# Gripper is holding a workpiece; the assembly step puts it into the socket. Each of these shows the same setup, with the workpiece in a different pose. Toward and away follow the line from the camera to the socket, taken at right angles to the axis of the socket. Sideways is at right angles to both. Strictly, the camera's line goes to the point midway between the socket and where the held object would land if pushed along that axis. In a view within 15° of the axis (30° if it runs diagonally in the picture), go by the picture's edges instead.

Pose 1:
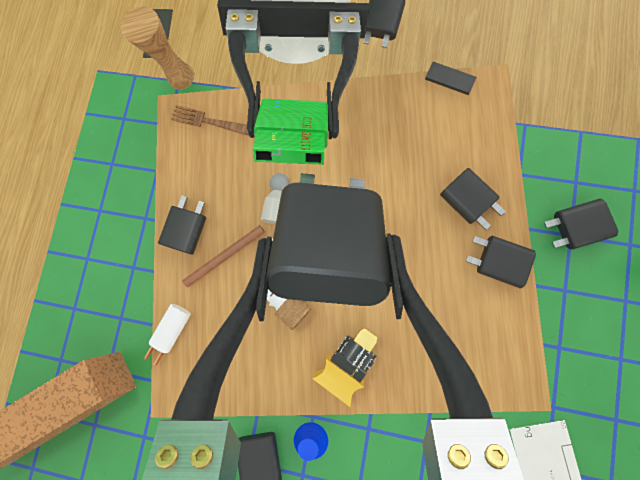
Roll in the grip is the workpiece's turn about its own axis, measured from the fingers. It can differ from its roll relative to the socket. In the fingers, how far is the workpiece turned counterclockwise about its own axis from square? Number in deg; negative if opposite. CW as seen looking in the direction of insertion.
-8
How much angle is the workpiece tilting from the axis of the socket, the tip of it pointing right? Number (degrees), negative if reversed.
2
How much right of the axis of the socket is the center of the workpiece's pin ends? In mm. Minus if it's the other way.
19.9
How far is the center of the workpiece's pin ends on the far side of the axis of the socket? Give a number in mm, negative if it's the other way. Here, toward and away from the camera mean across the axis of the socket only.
6.7
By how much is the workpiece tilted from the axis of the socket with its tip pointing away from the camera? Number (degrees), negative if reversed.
-1
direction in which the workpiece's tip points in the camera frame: [0.05, -0.72, 0.70]

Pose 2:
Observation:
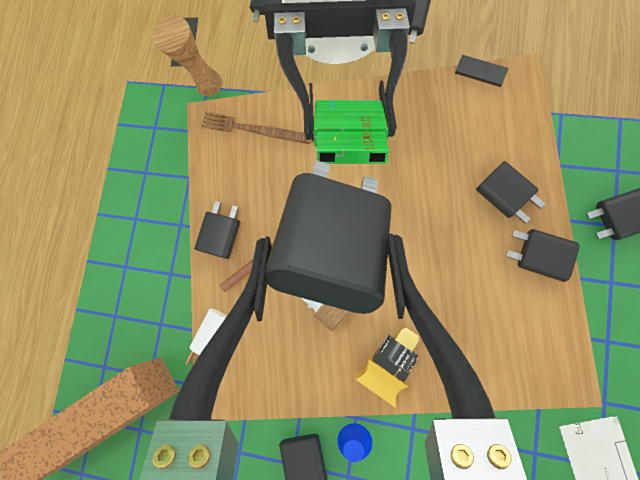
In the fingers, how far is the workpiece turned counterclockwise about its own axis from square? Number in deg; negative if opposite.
-17
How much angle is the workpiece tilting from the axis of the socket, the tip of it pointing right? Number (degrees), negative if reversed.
10
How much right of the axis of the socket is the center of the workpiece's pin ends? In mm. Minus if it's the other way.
-3.2
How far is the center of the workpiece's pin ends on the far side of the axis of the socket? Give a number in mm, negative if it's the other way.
4.0
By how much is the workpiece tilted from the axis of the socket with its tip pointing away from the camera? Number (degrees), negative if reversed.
-6
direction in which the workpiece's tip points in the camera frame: [0.17, -0.78, 0.61]

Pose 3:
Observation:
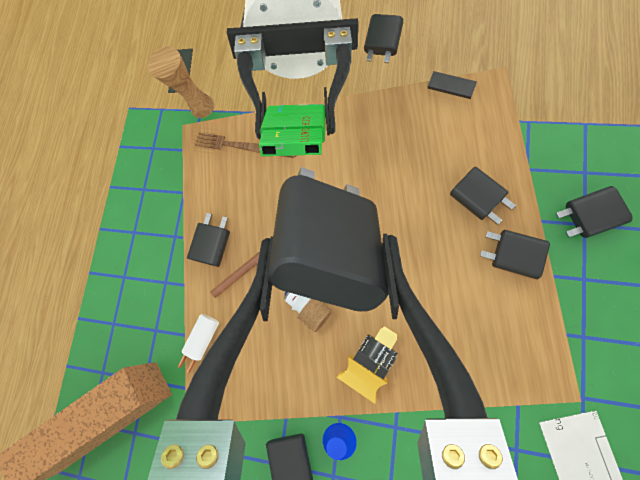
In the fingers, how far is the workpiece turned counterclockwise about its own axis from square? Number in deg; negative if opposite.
-27
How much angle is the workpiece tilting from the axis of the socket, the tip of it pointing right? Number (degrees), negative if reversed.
-1
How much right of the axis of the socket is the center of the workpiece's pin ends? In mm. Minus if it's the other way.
19.6
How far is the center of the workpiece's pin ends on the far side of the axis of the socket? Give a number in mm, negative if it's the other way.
-2.8
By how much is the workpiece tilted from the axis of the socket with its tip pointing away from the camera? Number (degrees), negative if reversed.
-4
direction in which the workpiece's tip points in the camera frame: [0.01, -0.70, 0.71]

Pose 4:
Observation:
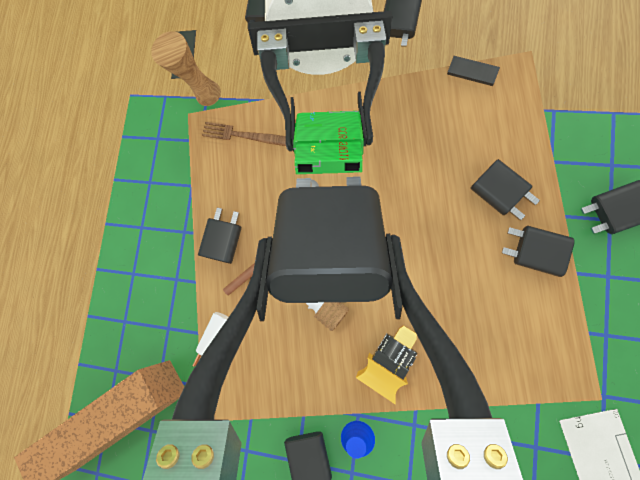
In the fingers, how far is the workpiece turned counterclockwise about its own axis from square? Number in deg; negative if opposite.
0
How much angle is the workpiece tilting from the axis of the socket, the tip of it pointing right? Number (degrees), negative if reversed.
0
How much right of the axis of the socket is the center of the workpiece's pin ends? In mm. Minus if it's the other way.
0.0
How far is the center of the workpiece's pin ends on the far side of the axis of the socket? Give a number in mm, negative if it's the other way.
0.0
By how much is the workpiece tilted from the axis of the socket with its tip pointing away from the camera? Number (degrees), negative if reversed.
0
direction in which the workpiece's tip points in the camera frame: [0.01, -0.70, 0.71]

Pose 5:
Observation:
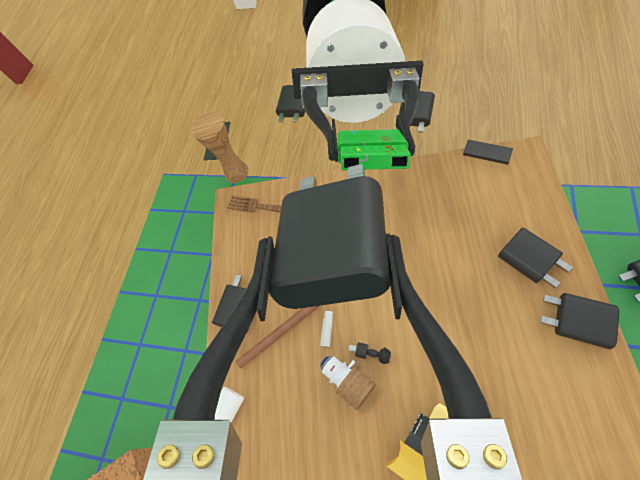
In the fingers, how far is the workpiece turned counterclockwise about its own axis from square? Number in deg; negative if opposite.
17
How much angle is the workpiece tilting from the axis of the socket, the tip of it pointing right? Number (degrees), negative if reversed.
4
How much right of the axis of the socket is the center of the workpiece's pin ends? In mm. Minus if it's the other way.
-19.8
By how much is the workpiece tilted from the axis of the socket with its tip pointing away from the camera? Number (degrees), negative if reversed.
-22
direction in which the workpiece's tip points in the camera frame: [0.05, -0.76, 0.64]

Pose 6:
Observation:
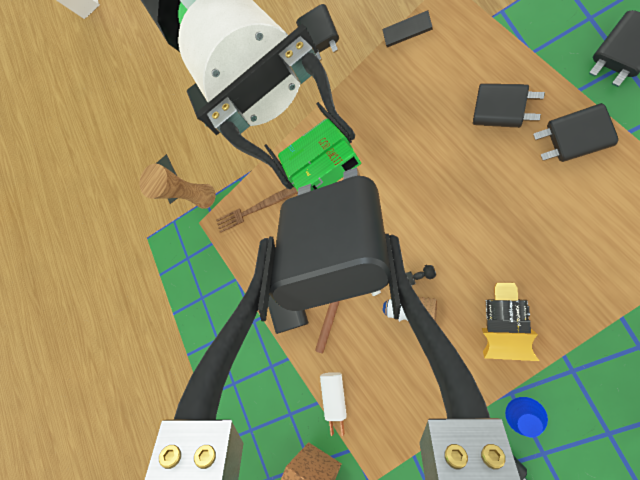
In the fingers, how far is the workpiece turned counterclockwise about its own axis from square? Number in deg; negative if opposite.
21
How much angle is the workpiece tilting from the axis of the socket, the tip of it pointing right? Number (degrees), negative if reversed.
19
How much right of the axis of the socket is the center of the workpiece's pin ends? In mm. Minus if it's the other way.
-1.1
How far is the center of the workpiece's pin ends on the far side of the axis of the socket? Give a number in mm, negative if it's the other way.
-2.3
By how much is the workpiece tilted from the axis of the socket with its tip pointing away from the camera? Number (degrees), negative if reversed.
0
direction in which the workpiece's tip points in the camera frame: [0.01, -0.70, 0.71]

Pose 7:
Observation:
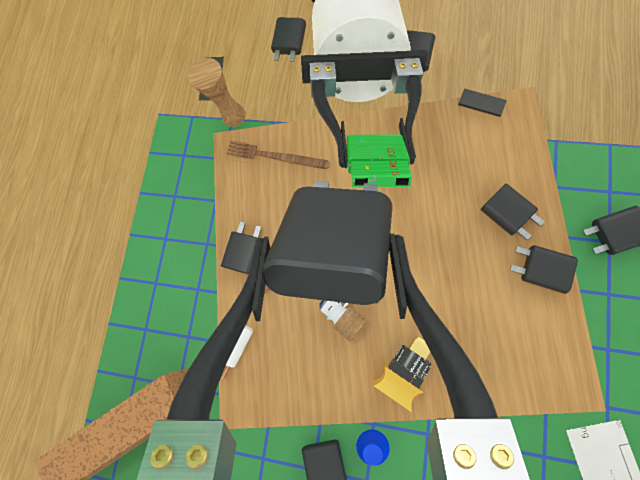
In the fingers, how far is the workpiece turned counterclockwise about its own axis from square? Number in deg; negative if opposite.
0
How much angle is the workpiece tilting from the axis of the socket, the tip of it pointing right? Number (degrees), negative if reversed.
10
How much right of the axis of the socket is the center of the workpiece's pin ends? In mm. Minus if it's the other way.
-17.2
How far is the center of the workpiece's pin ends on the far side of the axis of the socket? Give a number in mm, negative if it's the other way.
-20.9
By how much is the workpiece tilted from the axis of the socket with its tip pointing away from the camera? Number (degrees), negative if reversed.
2
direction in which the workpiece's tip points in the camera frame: [0.19, -0.65, 0.74]

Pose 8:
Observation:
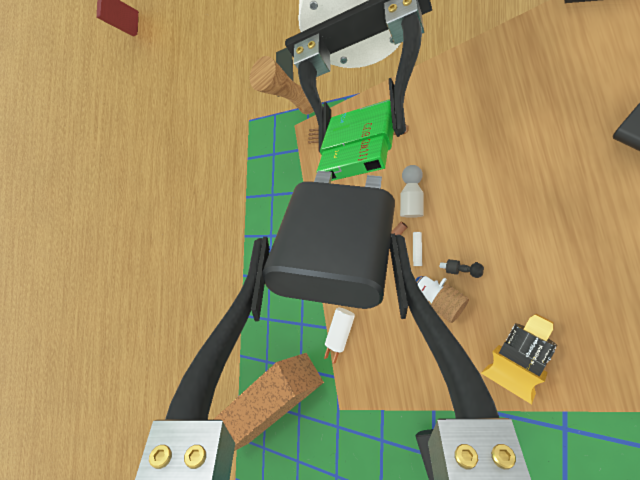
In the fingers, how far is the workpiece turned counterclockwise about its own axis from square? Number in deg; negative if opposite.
0
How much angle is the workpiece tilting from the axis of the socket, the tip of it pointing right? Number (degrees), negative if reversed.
0
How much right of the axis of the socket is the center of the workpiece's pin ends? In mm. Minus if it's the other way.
0.5
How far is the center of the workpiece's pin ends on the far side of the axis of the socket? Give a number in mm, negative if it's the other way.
-2.1
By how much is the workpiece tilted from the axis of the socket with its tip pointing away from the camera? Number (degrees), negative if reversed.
0
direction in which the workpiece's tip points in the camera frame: [0.21, -0.74, 0.64]
